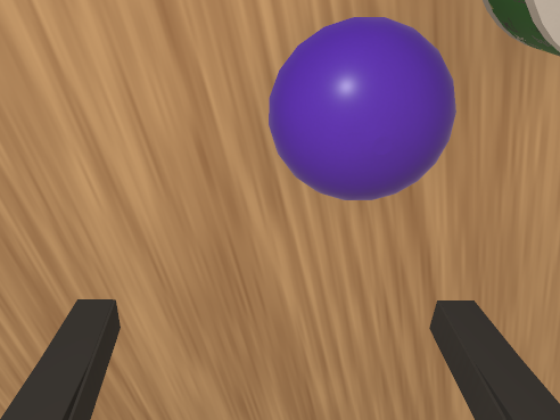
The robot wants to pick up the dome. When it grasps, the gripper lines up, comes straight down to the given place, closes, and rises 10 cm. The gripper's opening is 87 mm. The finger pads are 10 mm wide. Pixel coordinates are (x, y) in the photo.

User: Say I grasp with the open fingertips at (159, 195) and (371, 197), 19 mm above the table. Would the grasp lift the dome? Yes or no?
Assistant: No
